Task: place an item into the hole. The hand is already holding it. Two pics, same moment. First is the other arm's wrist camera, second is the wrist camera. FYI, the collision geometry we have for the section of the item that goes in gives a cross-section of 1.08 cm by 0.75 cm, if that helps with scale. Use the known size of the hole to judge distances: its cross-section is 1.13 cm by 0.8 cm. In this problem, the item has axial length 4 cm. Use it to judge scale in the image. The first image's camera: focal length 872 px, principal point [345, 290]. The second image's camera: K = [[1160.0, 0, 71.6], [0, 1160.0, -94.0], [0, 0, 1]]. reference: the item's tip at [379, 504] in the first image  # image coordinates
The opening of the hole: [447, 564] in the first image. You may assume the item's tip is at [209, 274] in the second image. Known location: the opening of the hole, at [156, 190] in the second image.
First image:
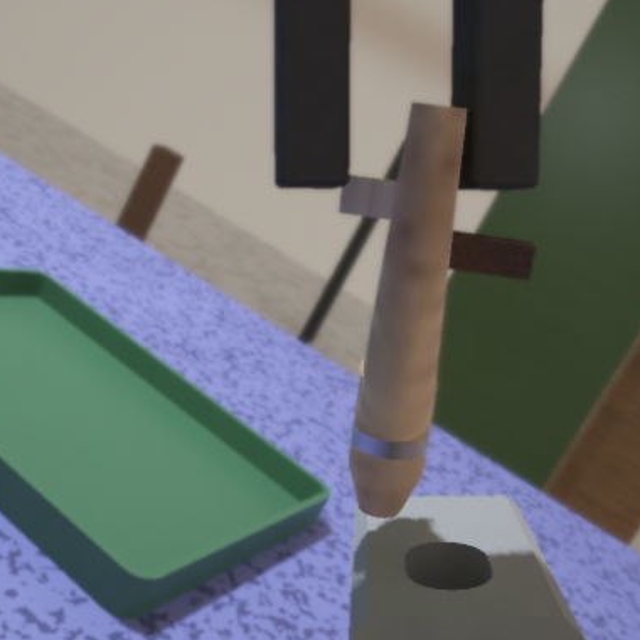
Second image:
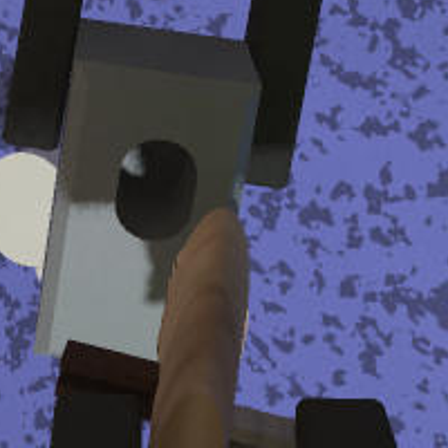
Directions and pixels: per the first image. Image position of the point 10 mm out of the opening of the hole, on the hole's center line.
[446, 460]
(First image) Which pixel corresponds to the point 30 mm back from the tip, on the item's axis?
[423, 211]
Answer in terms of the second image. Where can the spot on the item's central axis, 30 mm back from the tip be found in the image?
[191, 421]
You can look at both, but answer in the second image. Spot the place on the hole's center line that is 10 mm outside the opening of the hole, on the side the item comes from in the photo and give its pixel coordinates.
[160, 237]
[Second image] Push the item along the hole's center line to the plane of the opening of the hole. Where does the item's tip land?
[206, 256]
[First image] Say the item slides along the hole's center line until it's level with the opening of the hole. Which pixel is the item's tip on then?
[379, 539]
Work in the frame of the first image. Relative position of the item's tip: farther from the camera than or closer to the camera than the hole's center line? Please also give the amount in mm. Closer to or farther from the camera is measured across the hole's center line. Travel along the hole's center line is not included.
farther, 6.2 mm
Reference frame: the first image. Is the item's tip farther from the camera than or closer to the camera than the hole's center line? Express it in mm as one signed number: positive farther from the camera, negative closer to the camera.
6.2
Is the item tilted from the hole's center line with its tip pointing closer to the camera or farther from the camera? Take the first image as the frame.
farther
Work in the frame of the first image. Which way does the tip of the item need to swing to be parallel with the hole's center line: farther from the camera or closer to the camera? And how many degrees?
closer, 7 degrees
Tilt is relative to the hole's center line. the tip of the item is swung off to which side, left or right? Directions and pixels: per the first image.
left
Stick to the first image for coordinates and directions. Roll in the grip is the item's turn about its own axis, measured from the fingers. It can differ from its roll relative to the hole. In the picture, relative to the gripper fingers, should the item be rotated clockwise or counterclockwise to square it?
It should be rotated counterclockwise.
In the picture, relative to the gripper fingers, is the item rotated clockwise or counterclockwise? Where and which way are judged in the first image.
It's rotated clockwise.
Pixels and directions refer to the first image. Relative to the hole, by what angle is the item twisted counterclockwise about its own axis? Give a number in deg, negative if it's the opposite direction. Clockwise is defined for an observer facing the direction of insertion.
-2
